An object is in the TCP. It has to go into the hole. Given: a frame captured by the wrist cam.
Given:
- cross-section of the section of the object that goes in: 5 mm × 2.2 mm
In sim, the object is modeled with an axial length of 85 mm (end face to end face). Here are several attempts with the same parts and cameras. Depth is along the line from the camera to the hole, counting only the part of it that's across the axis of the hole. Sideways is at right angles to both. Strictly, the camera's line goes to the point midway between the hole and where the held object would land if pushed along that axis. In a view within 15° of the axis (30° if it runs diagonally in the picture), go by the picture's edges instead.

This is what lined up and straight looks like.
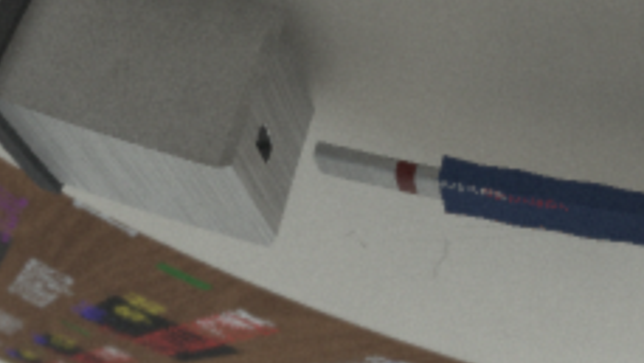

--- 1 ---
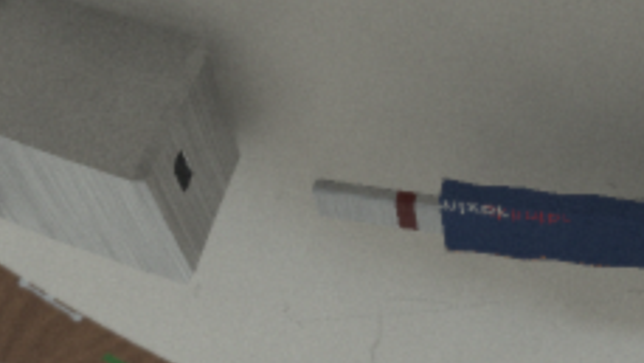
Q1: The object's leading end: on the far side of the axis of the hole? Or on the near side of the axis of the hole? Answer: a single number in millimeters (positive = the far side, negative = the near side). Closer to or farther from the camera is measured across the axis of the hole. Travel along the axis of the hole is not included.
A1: 0.8
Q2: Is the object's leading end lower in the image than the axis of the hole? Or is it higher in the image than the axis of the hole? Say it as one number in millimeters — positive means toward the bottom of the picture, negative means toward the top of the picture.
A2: -1.2

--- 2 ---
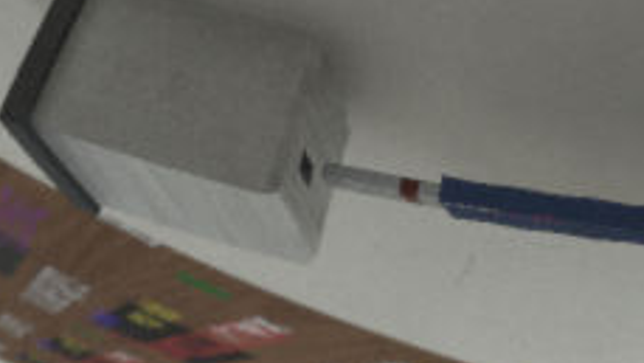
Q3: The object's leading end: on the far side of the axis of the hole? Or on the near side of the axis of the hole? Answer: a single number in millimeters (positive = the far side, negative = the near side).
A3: -0.2
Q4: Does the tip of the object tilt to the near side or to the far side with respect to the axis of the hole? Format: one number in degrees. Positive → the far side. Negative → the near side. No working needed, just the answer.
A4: 4
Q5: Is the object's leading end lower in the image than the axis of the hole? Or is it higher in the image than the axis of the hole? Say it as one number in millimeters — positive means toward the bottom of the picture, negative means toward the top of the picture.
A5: 0.1

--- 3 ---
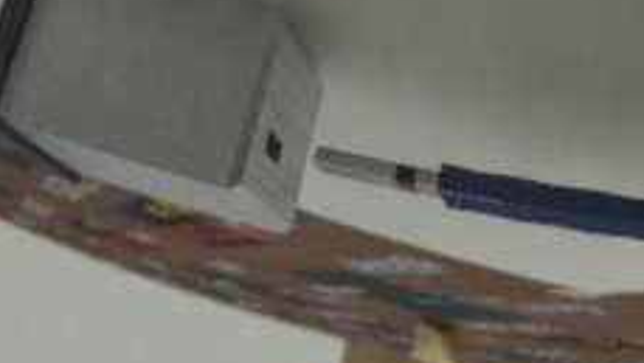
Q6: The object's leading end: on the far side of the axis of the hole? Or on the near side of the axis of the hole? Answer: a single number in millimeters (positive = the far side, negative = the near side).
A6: -0.2
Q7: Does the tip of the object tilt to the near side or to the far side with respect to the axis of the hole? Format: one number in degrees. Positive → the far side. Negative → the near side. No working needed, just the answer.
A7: 0
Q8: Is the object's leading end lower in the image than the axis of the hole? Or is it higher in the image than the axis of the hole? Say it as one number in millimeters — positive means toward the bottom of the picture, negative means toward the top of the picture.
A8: 0.1

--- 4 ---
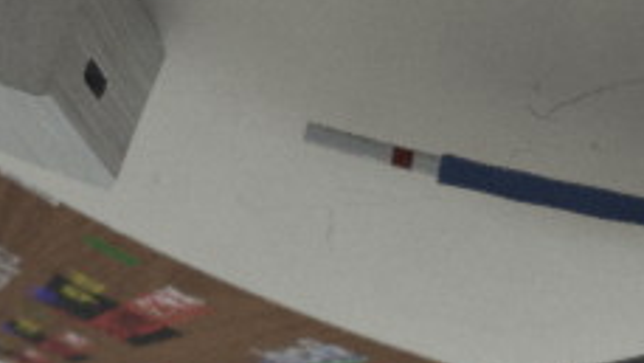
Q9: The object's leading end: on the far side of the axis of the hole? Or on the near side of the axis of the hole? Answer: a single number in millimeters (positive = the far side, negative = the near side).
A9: 1.1
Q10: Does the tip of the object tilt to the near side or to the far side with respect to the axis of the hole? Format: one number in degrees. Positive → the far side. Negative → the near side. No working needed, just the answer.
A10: -6
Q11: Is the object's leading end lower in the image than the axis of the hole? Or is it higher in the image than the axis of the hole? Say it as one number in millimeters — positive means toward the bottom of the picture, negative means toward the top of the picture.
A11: -0.6
